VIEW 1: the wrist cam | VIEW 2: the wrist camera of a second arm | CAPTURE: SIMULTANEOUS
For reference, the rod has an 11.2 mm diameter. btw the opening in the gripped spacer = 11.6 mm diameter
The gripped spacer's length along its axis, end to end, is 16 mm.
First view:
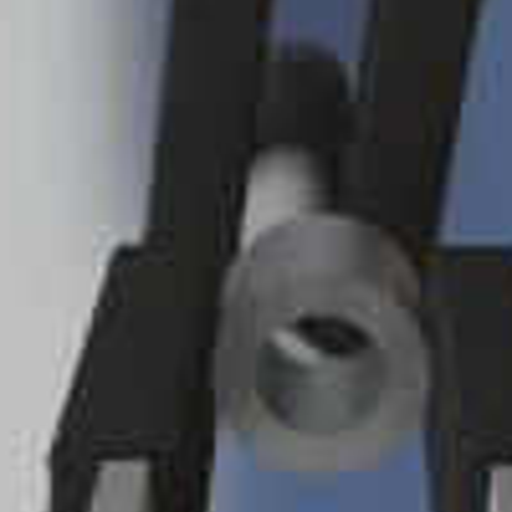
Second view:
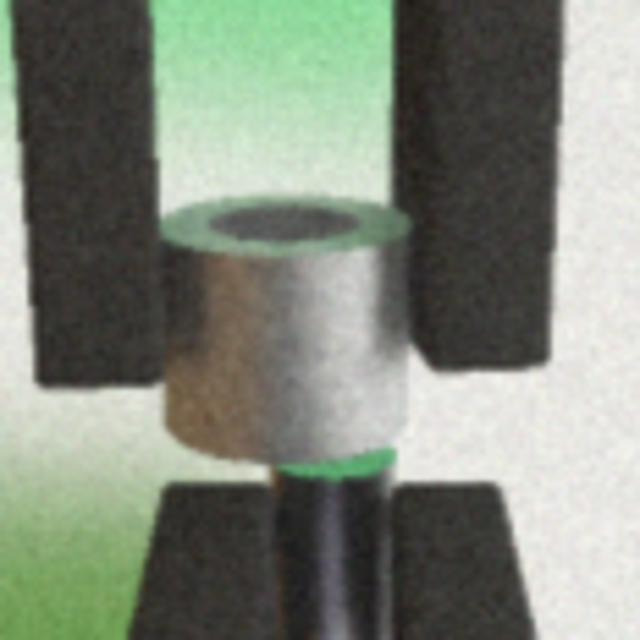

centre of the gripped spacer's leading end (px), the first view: (321, 308)
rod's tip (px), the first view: (270, 379)
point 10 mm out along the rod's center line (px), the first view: (266, 423)
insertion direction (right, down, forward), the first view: [0.03, -0.39, 0.92]
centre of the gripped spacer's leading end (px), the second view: (286, 423)
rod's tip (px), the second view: (332, 454)
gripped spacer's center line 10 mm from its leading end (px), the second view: (284, 300)
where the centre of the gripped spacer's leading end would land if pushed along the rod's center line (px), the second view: (286, 502)
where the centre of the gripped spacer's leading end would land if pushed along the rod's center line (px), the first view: (321, 282)
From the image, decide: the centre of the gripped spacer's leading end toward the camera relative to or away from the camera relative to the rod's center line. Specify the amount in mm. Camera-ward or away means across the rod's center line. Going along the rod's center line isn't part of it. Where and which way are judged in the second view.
11.2 mm toward
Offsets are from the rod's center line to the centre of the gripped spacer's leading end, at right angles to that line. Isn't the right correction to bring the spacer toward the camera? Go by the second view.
No
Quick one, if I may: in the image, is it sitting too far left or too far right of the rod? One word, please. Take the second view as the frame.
left
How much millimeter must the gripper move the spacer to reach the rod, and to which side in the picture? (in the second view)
3.8 mm to the right
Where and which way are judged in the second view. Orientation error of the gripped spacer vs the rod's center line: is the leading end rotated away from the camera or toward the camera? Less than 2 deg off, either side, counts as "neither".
neither
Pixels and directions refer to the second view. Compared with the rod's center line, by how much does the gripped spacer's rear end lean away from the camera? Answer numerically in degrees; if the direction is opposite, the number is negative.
-1
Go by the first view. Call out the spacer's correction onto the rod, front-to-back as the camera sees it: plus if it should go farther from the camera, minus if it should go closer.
+10.9 mm
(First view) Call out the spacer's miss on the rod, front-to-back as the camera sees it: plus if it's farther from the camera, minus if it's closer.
-10.9 mm
